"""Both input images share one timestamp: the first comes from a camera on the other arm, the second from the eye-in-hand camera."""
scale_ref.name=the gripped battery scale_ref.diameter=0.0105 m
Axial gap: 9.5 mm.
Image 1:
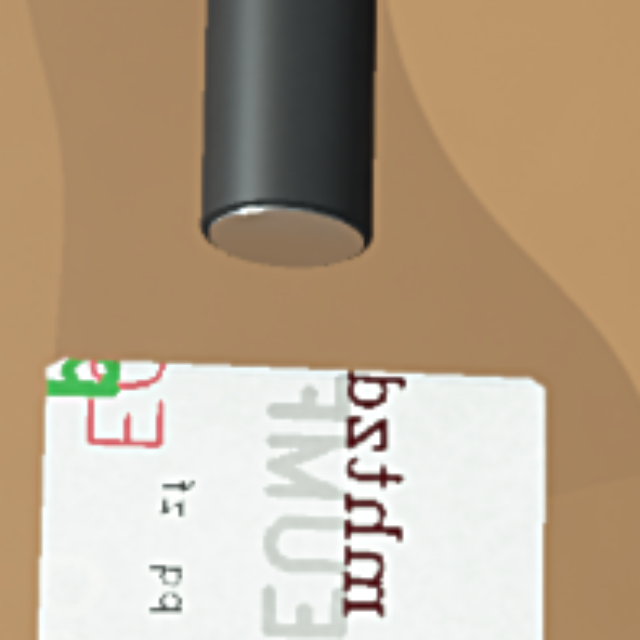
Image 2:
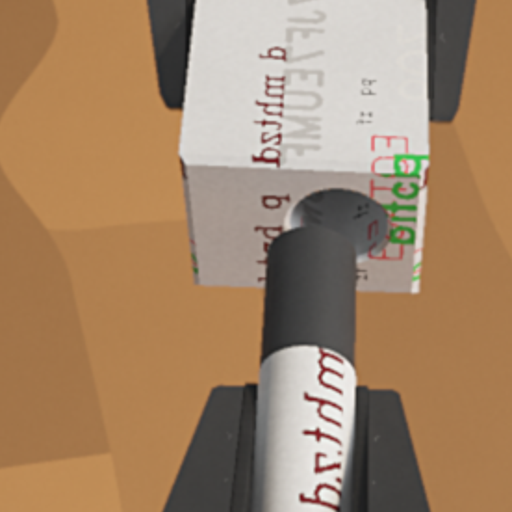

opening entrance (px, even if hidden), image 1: (238, 414)
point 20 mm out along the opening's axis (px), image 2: (335, 354)
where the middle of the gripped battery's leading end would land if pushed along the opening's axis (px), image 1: (283, 390)
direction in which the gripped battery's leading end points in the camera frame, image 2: [-0.03, -0.84, 0.54]
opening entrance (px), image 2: (338, 227)
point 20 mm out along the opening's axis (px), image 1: (245, 108)
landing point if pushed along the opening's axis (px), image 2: (314, 196)
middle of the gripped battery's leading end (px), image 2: (311, 255)
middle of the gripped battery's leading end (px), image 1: (286, 239)
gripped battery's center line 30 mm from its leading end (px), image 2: (303, 468)
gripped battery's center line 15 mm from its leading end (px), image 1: (292, 5)

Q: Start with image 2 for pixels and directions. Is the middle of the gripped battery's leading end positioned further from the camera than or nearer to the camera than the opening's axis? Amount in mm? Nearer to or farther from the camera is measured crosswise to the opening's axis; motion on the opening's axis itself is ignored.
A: nearer, 5.1 mm

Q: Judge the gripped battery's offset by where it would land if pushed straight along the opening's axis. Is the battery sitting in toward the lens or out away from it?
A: in
